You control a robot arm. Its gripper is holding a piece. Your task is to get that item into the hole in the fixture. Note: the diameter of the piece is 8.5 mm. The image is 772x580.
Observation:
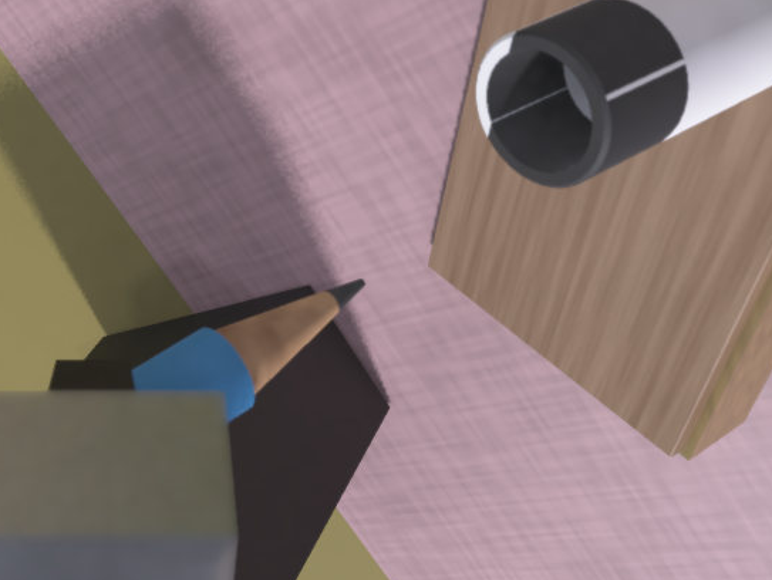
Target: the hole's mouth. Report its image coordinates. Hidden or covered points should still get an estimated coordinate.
(536, 111)
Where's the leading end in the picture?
(362, 282)
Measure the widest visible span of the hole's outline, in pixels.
131
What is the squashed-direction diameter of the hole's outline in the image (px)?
98
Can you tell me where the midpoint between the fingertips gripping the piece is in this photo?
(95, 438)
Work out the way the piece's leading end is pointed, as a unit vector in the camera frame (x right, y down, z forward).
[0.81, -0.44, 0.40]
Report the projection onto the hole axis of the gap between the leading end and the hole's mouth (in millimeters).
12.7
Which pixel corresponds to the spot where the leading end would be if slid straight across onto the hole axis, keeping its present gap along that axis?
(433, 159)
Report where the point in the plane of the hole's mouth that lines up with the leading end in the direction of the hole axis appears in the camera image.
(455, 235)
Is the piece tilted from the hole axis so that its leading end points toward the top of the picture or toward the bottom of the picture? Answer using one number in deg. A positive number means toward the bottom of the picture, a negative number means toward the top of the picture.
-4.5
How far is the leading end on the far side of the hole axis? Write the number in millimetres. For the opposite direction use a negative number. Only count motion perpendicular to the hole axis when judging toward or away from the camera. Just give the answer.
+17.9
